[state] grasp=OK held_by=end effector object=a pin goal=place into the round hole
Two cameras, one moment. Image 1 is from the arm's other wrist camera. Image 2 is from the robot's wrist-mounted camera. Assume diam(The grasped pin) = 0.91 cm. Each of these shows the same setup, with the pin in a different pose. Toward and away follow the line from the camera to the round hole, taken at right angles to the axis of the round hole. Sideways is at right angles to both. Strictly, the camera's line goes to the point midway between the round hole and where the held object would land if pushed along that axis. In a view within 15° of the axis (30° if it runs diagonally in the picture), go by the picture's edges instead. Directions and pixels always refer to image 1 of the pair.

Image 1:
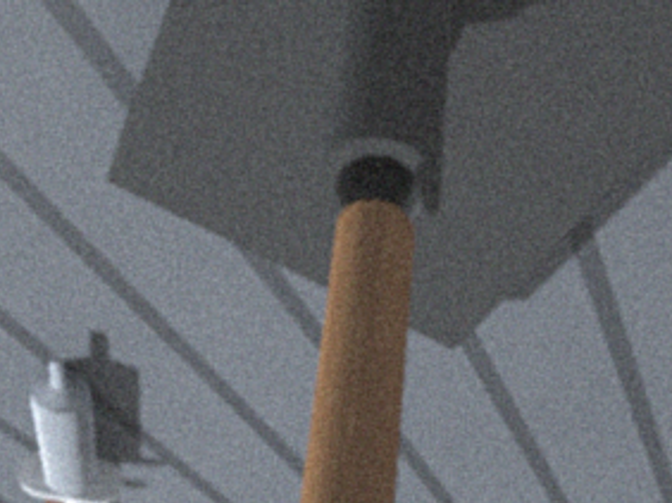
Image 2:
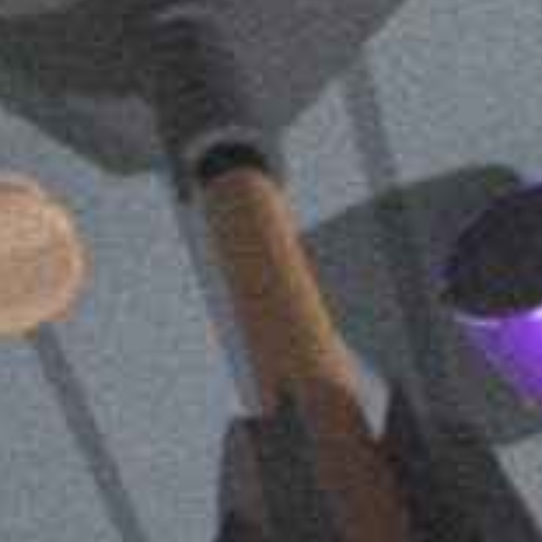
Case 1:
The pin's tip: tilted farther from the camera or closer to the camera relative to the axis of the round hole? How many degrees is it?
0°
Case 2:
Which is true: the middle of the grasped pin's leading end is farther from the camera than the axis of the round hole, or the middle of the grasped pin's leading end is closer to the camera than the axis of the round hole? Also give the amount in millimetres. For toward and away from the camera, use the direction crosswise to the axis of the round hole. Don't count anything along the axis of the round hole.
0.0 mm

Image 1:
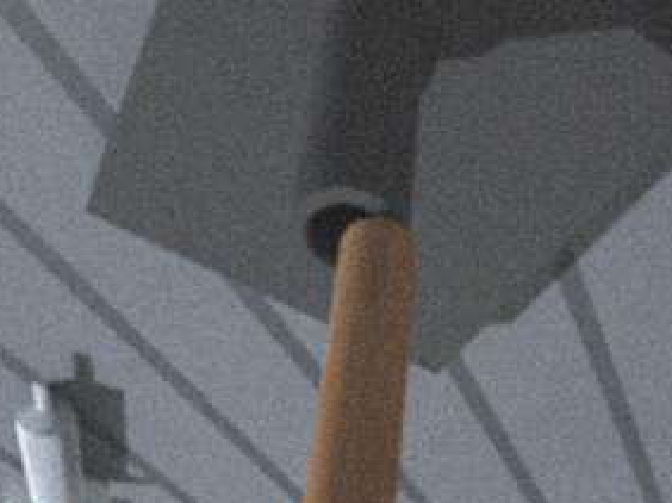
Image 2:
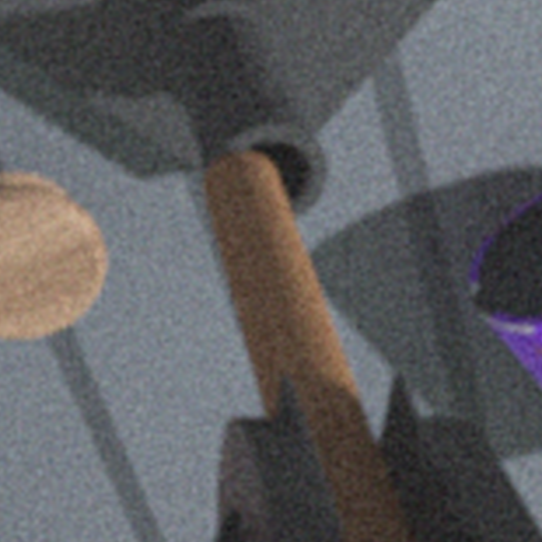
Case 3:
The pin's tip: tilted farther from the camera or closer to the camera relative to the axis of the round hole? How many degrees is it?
farther, 3°

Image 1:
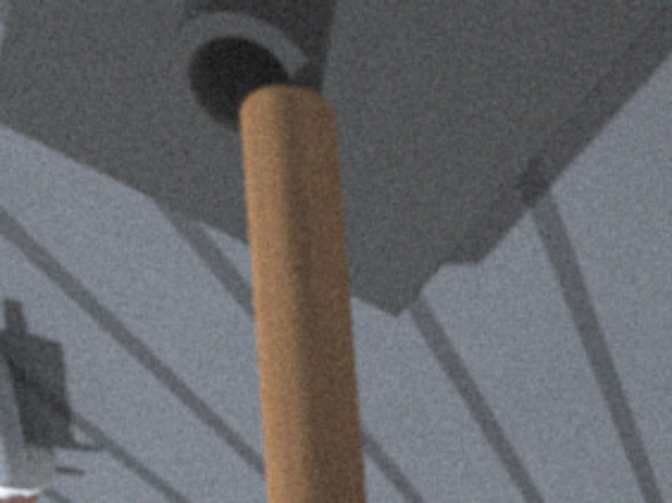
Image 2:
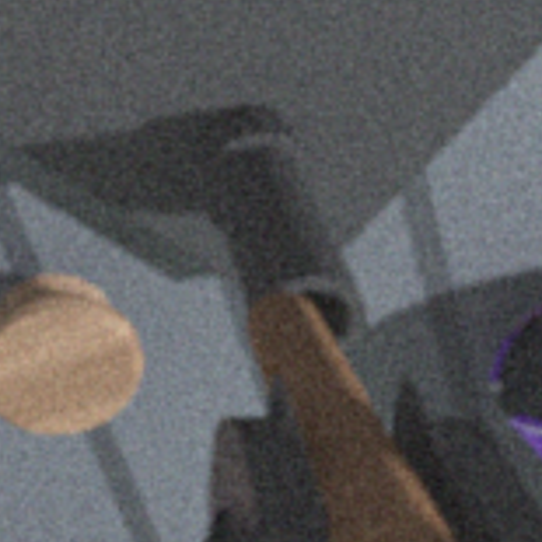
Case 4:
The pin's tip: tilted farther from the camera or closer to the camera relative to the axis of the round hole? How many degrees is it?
closer, 17°

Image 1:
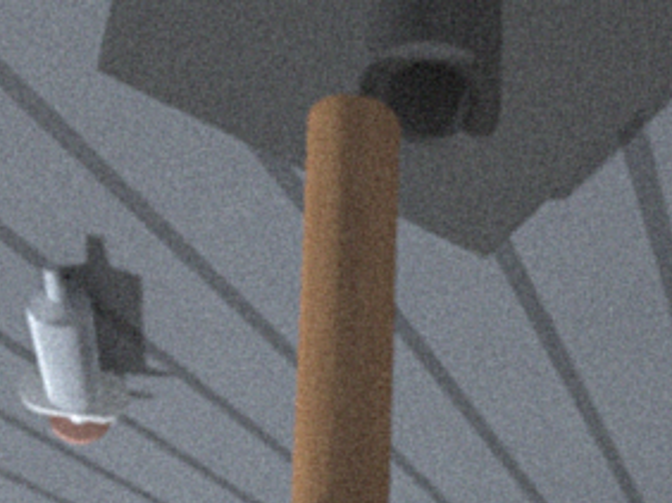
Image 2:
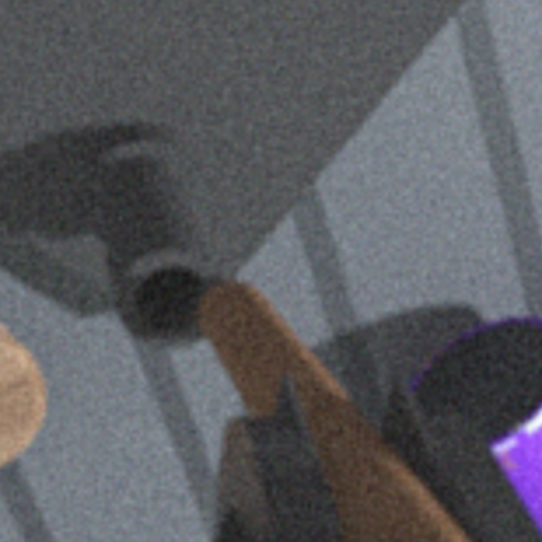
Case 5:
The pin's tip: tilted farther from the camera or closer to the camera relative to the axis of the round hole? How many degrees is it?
closer, 11°

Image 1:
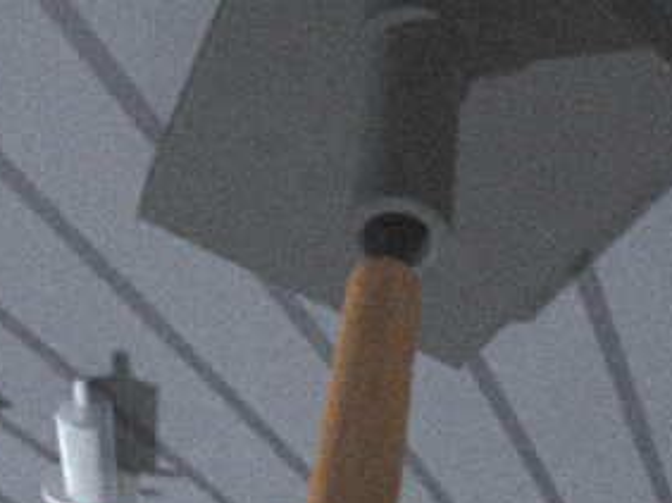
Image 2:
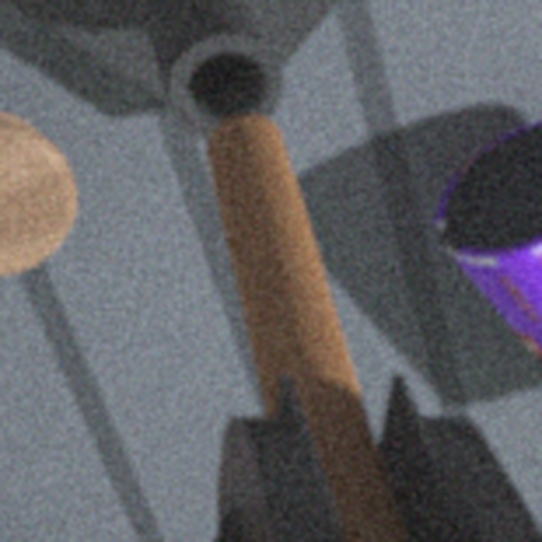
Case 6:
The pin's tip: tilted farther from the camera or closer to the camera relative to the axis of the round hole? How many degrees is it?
farther, 10°
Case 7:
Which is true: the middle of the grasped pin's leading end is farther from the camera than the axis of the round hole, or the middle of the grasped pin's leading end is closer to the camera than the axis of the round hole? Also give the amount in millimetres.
closer, 2.4 mm

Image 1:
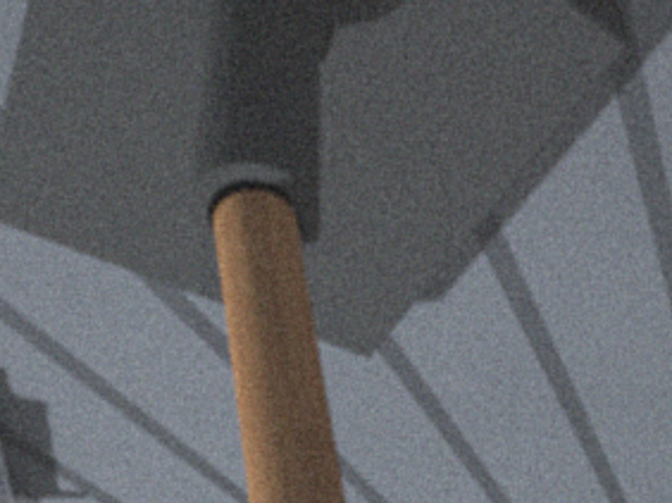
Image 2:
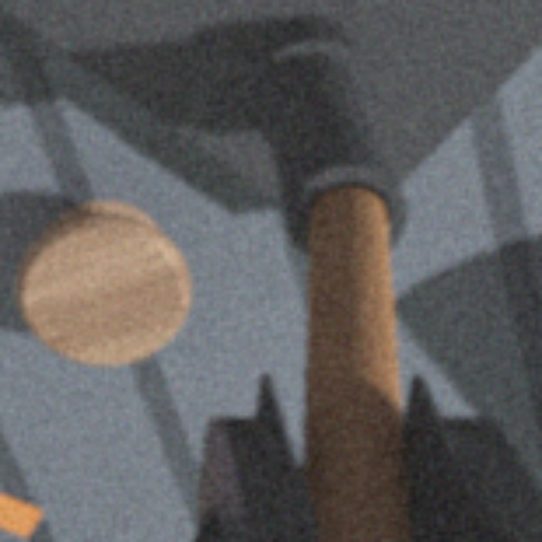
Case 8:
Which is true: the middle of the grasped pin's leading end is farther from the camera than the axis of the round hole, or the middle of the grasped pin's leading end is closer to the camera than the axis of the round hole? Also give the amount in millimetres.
farther, 0.2 mm
